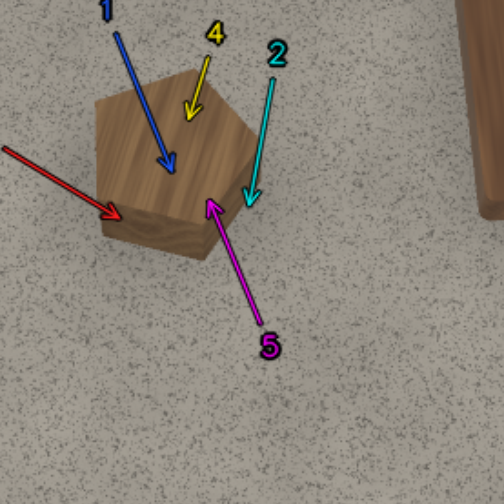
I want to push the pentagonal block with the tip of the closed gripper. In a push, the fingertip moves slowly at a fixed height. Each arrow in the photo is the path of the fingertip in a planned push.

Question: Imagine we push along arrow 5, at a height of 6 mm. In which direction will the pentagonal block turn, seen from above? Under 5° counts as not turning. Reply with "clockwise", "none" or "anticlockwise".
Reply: anticlockwise
